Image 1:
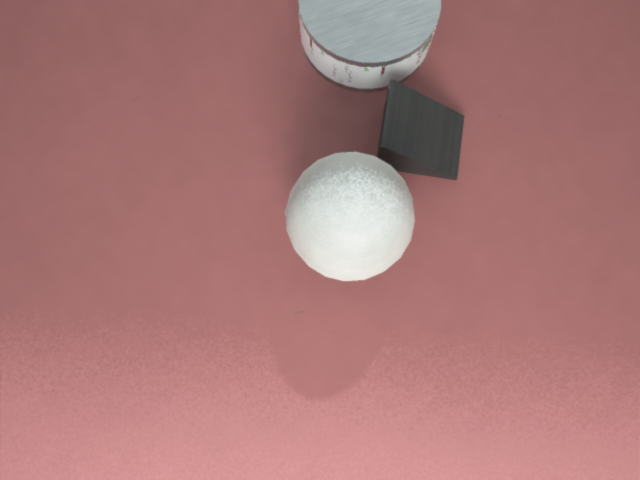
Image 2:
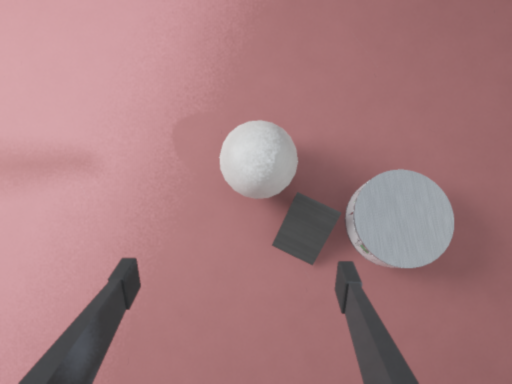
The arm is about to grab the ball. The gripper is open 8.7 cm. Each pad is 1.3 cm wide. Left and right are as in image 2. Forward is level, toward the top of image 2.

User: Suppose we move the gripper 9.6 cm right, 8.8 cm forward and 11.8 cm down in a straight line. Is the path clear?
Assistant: Yes
